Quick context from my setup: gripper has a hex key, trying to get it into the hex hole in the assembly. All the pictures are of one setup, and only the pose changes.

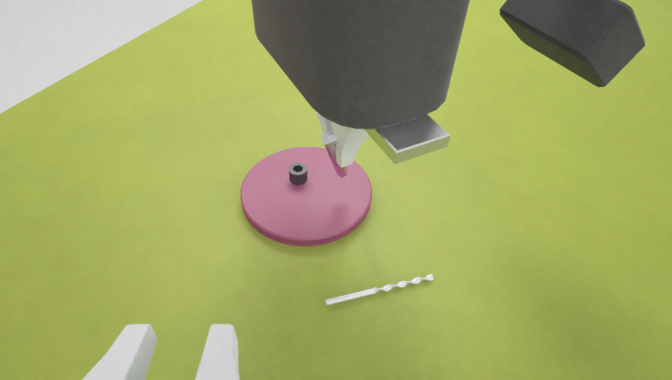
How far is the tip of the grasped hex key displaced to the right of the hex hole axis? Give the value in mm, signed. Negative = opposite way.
26.2
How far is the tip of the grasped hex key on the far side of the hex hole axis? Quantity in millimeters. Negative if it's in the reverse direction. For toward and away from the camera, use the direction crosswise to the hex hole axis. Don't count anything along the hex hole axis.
-12.0
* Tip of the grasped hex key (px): (342, 172)
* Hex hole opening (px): (297, 168)
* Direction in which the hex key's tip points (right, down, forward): [0.16, 0.31, 0.94]

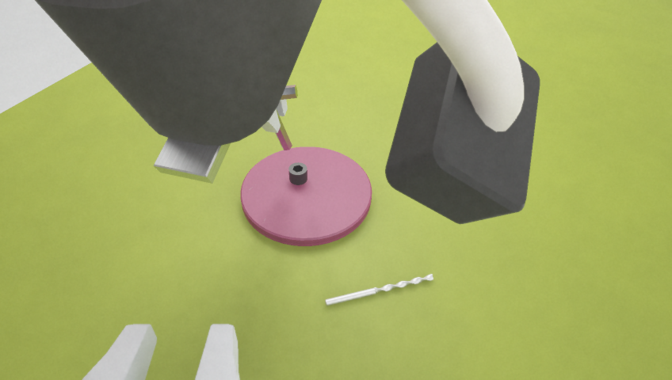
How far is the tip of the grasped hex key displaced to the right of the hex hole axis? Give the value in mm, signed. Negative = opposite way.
-5.4
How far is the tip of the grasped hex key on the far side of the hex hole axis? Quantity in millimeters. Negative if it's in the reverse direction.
-1.2
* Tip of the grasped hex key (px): (287, 146)
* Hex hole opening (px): (297, 168)
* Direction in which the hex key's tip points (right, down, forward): [0.15, 0.44, 0.88]
